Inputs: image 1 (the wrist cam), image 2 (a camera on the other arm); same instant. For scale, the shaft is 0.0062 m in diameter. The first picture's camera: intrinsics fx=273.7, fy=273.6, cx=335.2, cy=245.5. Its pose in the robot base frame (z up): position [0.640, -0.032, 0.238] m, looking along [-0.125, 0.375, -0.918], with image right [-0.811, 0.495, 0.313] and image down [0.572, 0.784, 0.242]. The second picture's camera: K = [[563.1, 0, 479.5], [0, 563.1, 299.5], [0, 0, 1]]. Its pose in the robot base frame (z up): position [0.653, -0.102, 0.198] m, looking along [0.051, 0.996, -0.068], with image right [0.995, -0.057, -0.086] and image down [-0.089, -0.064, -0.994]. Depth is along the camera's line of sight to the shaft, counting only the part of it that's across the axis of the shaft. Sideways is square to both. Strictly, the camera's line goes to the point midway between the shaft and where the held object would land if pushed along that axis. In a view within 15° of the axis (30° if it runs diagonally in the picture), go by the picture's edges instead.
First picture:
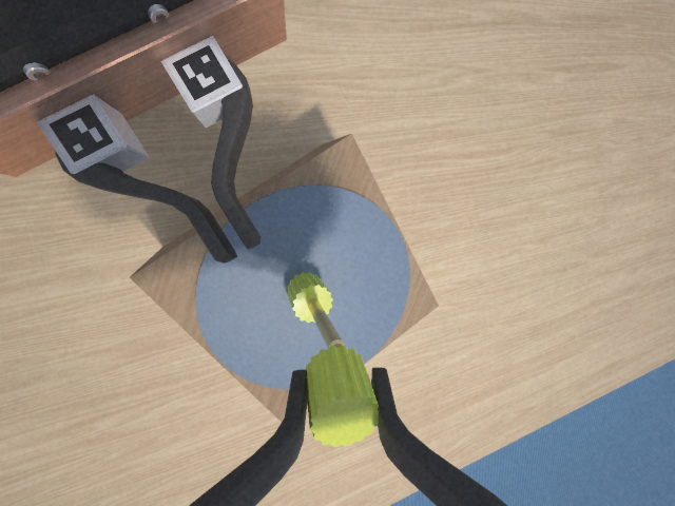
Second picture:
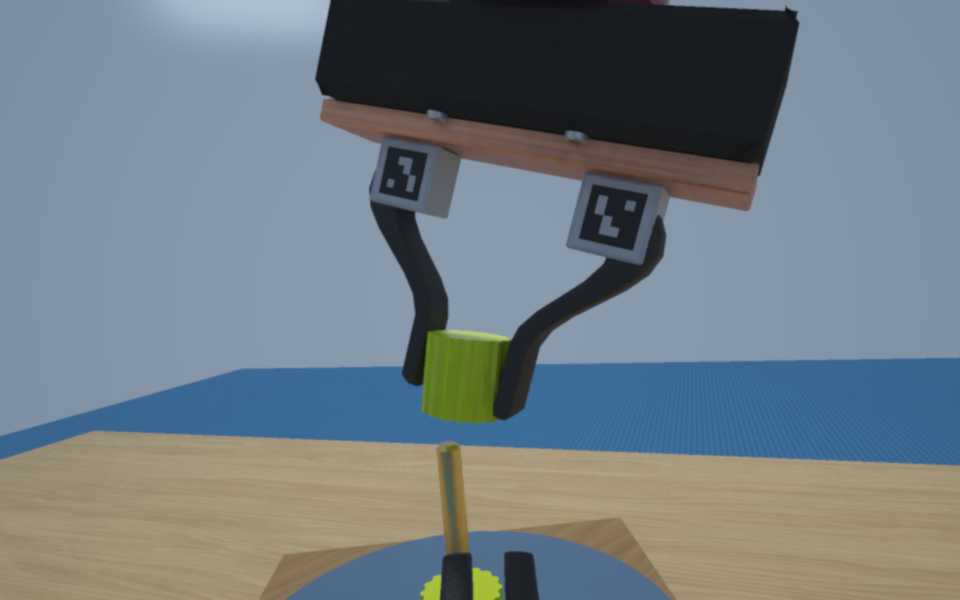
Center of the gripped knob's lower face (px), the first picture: [334, 369]
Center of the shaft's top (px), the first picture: [337, 348]
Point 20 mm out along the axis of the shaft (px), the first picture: [357, 386]
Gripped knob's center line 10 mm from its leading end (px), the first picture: [340, 393]
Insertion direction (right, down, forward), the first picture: [-0.31, -0.24, 0.92]
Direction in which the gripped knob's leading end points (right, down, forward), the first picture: [-0.17, -0.35, 0.92]
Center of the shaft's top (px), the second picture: [447, 443]
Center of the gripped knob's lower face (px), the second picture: [462, 412]
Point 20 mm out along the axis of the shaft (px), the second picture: [440, 365]
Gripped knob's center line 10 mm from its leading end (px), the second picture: [466, 372]
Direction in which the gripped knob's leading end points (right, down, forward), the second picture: [-0.09, 0.99, 0.04]
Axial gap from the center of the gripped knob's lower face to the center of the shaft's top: 0.7 cm
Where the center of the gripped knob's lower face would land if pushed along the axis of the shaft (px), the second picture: [465, 441]
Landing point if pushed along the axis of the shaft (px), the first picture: [328, 356]
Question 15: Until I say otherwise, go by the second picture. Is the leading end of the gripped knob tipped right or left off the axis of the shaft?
Left
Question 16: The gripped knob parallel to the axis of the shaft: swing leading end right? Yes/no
Yes
